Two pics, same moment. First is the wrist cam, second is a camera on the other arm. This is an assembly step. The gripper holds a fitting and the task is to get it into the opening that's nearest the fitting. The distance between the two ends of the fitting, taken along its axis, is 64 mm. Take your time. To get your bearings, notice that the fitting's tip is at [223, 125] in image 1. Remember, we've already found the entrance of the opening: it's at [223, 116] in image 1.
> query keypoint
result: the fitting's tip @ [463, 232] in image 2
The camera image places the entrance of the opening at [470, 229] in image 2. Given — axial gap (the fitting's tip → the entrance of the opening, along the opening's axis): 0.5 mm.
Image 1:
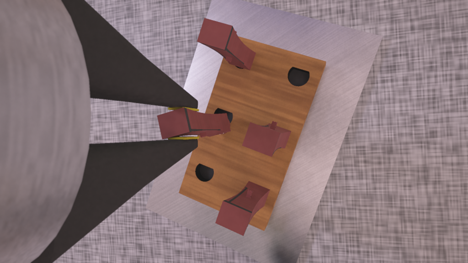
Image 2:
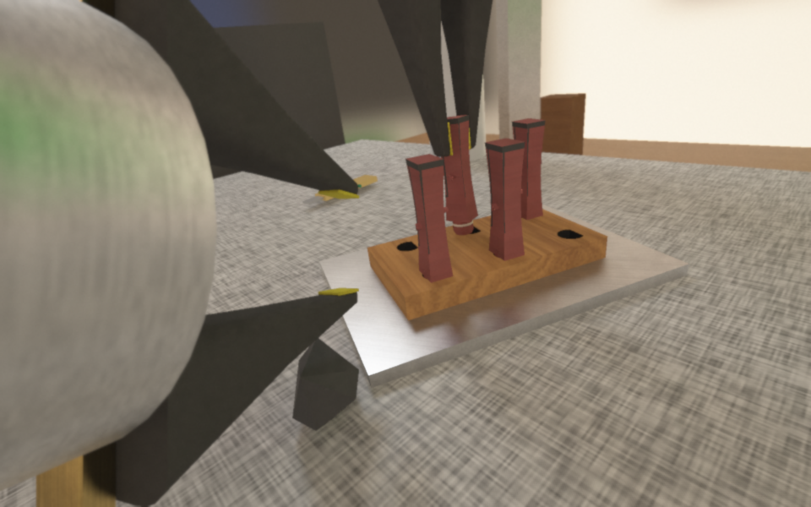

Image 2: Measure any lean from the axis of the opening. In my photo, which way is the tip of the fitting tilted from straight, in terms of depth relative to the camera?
Toward the camera
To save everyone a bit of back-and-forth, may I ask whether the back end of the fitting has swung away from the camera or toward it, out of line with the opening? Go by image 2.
Away
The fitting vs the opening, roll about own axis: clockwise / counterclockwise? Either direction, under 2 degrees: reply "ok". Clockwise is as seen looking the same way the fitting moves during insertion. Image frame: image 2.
counterclockwise
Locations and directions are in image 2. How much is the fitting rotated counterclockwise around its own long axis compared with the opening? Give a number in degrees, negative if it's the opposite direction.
34
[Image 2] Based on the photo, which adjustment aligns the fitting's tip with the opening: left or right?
right
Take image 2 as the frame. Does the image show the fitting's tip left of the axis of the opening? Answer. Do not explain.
yes
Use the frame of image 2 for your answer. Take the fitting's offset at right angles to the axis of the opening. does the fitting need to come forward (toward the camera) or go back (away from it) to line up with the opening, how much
back, 4.3 mm
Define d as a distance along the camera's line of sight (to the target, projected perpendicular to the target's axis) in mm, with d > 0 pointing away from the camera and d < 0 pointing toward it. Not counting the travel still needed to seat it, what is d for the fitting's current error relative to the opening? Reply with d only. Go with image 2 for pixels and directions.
-4.3
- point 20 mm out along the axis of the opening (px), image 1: [213, 115]
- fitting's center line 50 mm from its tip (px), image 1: [187, 124]
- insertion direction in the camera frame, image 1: [0.27, -0.02, 0.96]
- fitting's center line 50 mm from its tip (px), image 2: [454, 144]
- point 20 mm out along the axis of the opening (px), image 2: [468, 197]
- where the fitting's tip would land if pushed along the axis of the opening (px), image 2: [463, 233]
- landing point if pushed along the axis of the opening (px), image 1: [223, 125]
